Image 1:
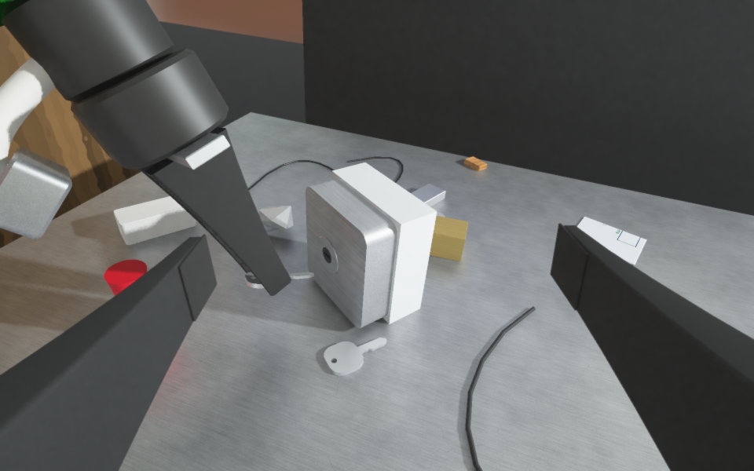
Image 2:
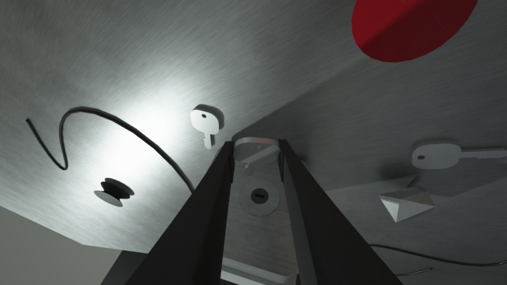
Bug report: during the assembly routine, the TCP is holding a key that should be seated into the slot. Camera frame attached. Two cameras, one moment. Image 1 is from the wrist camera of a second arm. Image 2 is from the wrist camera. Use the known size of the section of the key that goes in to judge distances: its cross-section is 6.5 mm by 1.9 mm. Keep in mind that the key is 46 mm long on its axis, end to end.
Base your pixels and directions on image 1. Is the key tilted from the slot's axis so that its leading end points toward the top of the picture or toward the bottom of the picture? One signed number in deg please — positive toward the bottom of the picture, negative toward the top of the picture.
15.5
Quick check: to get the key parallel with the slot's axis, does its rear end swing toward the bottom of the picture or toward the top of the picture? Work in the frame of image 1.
Down
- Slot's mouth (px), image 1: (326, 255)
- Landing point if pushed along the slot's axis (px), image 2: (248, 188)
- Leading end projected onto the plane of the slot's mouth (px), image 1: (334, 266)
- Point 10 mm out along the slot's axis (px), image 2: (259, 188)
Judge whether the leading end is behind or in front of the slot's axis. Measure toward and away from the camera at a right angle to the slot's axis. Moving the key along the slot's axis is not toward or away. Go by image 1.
In front
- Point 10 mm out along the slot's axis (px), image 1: (314, 259)
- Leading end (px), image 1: (313, 274)
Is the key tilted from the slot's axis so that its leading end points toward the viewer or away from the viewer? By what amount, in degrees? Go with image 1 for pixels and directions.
Toward, 3.3°
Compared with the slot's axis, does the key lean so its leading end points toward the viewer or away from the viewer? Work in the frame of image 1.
Toward
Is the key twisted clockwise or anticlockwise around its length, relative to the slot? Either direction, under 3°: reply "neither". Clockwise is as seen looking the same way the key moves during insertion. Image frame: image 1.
Anticlockwise
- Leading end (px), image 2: (247, 175)
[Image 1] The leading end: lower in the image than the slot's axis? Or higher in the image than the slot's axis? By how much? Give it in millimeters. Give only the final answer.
Lower, 9.4 mm
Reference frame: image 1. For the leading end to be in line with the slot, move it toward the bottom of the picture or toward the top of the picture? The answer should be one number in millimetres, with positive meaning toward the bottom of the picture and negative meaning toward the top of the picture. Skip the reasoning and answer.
-9.4
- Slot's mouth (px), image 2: (259, 195)
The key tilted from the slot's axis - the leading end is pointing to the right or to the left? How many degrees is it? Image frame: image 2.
Left, 9.8°
